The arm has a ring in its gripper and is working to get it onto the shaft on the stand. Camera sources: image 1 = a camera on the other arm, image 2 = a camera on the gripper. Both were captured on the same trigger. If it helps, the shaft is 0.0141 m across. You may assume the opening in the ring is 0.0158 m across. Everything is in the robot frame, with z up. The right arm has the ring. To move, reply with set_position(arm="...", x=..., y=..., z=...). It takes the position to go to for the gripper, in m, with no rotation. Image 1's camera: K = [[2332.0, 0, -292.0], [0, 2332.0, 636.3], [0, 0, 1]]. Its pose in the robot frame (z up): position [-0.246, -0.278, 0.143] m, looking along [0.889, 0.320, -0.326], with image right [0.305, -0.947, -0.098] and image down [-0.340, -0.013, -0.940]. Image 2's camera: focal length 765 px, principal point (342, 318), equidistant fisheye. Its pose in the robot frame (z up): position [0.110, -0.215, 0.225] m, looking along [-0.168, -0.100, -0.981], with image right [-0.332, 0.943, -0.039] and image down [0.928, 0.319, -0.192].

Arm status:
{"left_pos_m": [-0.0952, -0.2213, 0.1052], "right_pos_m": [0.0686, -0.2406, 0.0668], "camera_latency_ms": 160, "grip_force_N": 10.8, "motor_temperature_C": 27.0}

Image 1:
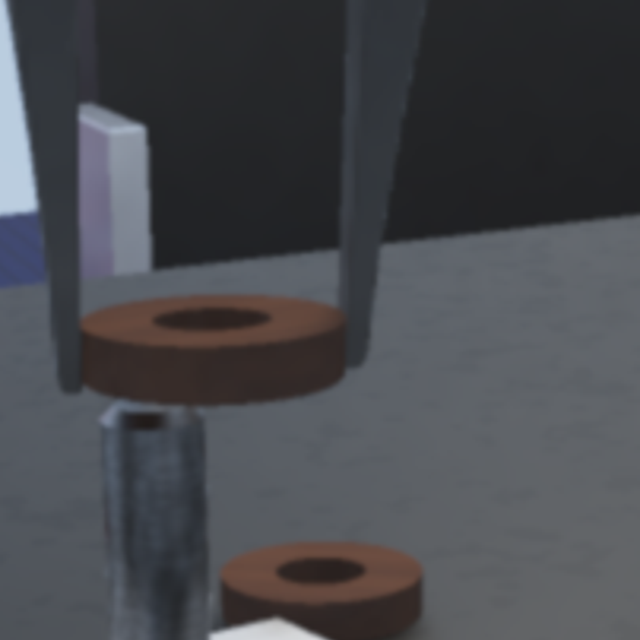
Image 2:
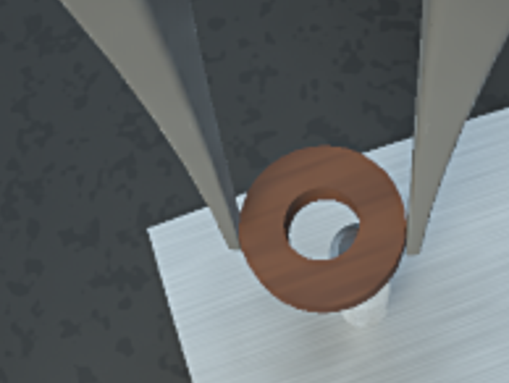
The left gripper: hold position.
set_position(arm="left", x=-0.0952, y=-0.2213, z=0.1052)
